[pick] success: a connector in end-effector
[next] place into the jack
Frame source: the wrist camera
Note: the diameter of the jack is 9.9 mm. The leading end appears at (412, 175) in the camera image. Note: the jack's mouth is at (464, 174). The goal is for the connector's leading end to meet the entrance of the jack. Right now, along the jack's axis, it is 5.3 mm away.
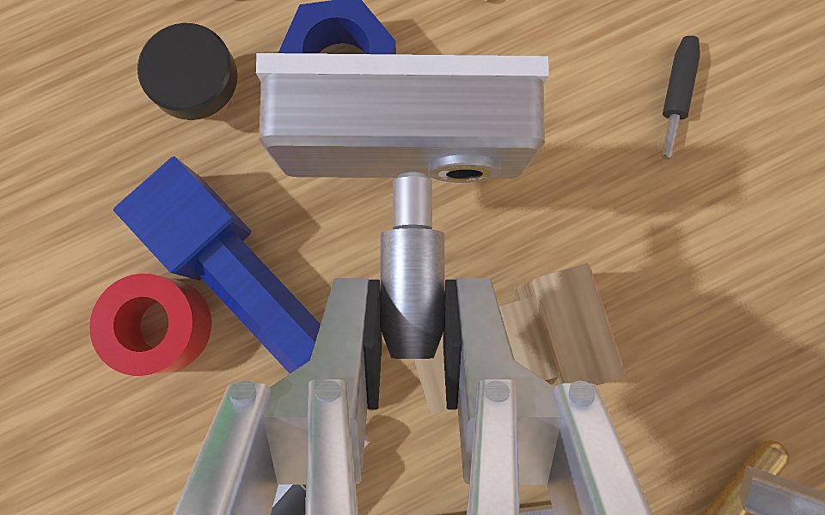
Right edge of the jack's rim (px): (483, 174)
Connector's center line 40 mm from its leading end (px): (412, 346)
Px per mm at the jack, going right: 3.8
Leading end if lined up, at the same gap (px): (464, 193)
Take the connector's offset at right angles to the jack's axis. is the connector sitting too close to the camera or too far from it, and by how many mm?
too close to the camera, 18.4 mm
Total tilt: 0°
